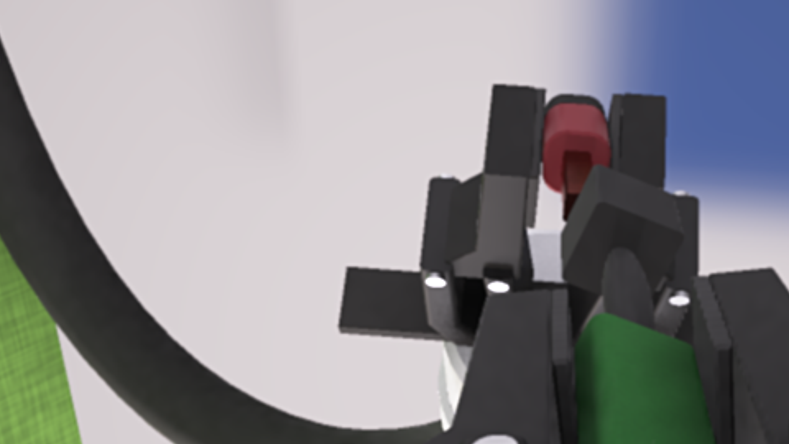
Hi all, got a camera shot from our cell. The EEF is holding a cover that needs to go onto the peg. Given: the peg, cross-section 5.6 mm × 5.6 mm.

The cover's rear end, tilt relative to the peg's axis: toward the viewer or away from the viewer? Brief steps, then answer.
Leading end at (616, 216)
50 mm back along its center line: (637, 372)
If it were straight, that would be at (638, 360)
The difference has a component of 12.2 px away from the viewer
At about 6.34 px/mm, that's 12.2 / 6.34 = 1.9 mm
Its rear end leans asin(1.9 / 50) = 2° that way, so its leading end points toward the viewer
Answer: away
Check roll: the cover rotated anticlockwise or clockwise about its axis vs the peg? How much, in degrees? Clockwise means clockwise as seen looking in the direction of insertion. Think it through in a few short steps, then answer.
Across its leading end, its midline runs from (576, 200) to (656, 232)
Matched to the peg, that would run from (572, 212) to (660, 219)
So it's rolled about 18° clockwise
Answer: clockwise, 18°
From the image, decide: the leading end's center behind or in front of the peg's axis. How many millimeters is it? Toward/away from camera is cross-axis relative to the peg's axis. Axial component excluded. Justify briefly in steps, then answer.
Leading end at (616, 216), peg at (579, 208)
Gap along the axis ≈ 0.8 mm
Pushed straight on, it lands at (616, 214)
Its miss has a component of 10.8 px away from the viewer
Scale that way ≈ 5.25 px/mm
Offset = 10.8 / 5.25 = 2.1 mm
Answer: behind, 2.1 mm
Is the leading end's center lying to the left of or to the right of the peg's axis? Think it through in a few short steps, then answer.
Leading end at (616, 216), peg at (579, 208)
Gap along the axis ≈ 0.8 mm
Pushed straight on, it lands at (616, 214)
Its miss has a component of 36.1 px to the right
Scale that way ≈ 5.66 px/mm
Offset = 36.1 / 5.66 = 6.4 mm
Answer: right
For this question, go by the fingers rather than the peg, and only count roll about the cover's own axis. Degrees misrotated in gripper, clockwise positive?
+29°
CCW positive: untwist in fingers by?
+29°
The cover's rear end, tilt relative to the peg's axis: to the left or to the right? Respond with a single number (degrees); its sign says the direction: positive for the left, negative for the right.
0
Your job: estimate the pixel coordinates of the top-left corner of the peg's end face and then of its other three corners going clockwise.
(565, 192), (596, 194), (593, 224), (561, 222)
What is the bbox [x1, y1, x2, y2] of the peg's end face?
[561, 192, 596, 224]
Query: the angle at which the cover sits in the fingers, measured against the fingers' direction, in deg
6°
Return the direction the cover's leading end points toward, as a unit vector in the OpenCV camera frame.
[0.05, -0.54, 0.84]
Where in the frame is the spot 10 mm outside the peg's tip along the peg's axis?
(580, 231)
